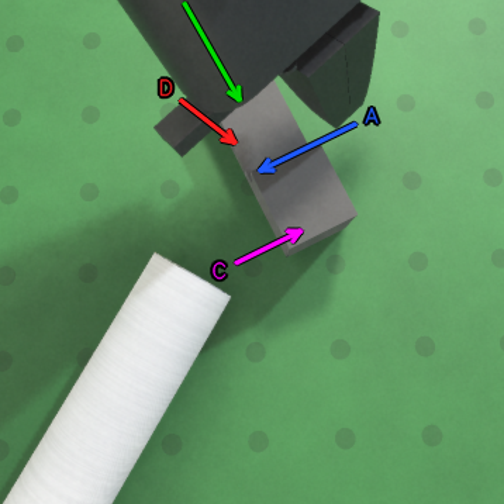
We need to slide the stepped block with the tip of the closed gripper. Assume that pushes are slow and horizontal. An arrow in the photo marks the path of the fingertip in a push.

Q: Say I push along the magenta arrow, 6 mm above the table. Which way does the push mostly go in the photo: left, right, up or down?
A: right

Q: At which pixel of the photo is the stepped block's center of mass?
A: (285, 175)

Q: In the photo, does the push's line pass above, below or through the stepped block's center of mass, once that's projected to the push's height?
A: Below it

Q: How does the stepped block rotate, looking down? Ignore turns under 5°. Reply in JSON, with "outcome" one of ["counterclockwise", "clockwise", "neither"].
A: {"outcome": "counterclockwise"}
